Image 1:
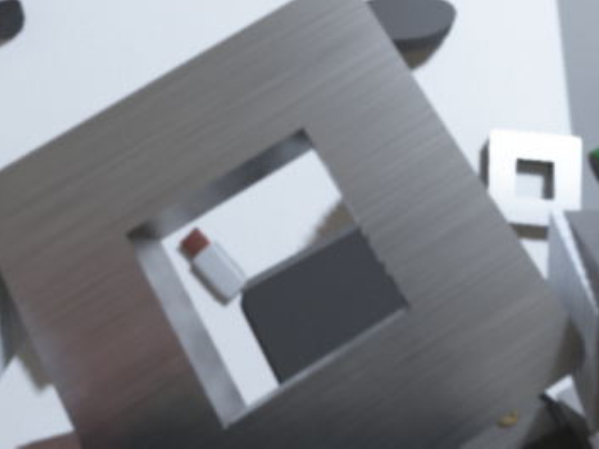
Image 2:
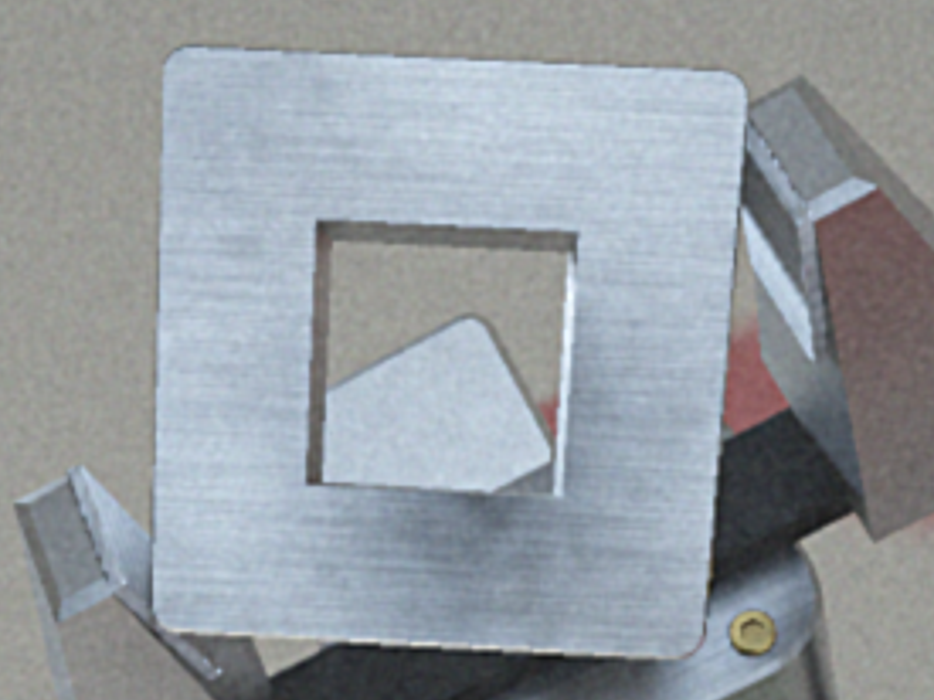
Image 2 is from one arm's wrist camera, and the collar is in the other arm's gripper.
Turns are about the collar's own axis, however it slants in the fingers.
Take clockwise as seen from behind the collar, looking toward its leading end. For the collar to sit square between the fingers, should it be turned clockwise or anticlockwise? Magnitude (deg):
30° clockwise
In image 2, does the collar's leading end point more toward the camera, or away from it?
Toward
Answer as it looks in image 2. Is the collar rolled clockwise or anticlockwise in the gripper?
Clockwise
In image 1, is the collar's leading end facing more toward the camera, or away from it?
Away
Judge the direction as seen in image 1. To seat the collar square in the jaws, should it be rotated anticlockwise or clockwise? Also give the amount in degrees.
30° clockwise
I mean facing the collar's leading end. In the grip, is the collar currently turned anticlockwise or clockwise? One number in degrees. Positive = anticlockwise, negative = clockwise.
-30
